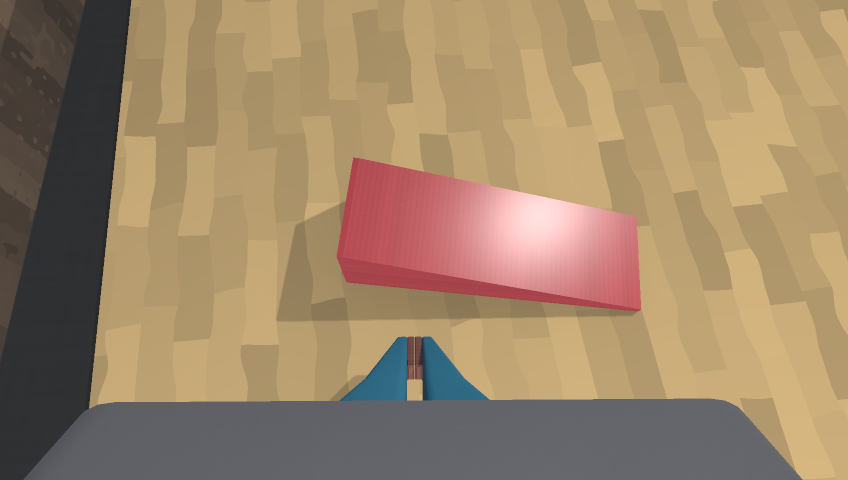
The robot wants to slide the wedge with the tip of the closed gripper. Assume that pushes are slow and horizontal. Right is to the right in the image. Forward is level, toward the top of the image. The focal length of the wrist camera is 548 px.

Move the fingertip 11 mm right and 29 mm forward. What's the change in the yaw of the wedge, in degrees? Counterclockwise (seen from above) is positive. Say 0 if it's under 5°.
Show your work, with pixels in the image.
The push goes from (414, 342) to (447, 256).
In the image, it goes mostly up.
The center of mass is at (458, 237). Projected to the push's height, it's at (459, 230).
The push's line passes through the center of mass.
Pushing up, through the center of mass, slides it with almost no turn.
Answer: 0
